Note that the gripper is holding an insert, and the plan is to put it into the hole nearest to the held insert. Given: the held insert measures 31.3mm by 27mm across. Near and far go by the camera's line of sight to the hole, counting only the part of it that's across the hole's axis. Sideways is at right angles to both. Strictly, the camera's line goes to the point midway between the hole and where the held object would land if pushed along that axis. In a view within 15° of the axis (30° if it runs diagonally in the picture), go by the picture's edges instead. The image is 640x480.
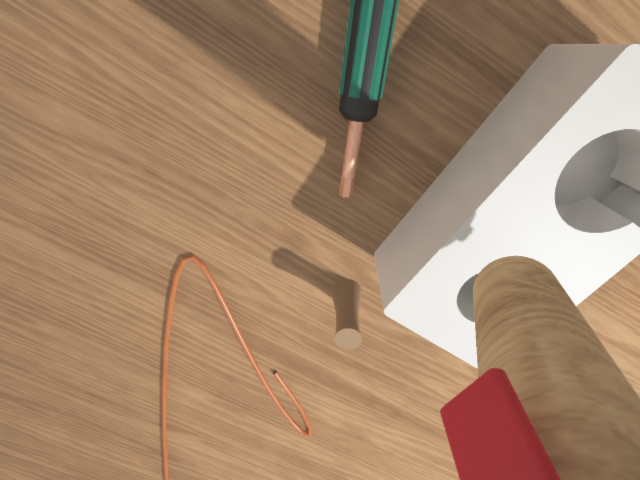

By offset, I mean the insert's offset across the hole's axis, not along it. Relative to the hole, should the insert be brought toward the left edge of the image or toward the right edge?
It should be brought toward the left edge.

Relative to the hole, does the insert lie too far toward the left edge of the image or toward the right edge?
It lies too far toward the right edge.

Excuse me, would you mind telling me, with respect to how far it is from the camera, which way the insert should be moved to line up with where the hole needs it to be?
Farther from the camera

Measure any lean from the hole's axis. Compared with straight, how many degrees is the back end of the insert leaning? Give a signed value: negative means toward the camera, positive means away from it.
-21°

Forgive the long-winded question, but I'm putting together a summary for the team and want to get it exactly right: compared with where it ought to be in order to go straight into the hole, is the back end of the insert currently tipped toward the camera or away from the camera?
Toward

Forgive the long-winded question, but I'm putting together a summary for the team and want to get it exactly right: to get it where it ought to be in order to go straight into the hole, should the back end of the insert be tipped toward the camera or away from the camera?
Away

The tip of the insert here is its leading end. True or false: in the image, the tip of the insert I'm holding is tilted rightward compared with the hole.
True

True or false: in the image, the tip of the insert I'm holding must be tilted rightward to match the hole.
False

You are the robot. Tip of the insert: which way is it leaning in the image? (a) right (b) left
a
